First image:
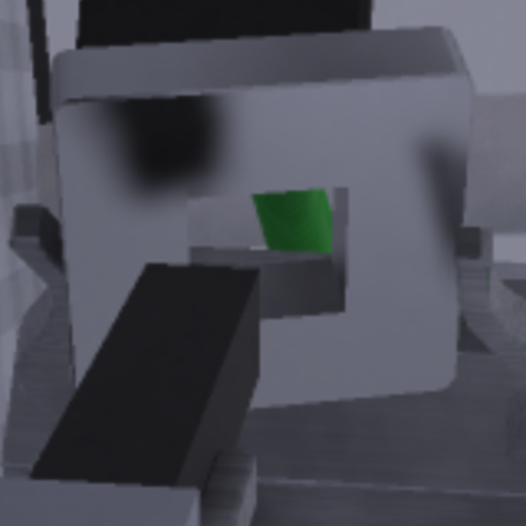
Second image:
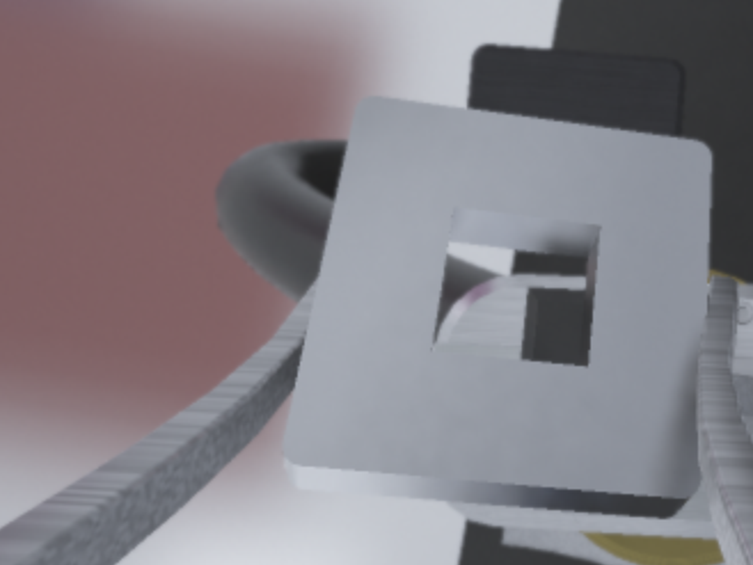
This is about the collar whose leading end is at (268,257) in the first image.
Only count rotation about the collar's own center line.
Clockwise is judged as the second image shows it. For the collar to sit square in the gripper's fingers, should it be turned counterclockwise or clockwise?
clockwise
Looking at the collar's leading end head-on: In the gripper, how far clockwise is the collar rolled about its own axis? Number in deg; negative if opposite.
+2
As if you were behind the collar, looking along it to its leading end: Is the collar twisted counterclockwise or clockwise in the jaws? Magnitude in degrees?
counterclockwise, 2 deg
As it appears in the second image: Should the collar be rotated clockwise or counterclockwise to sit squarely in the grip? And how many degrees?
clockwise, 2 deg
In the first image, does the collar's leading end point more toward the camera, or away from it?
toward
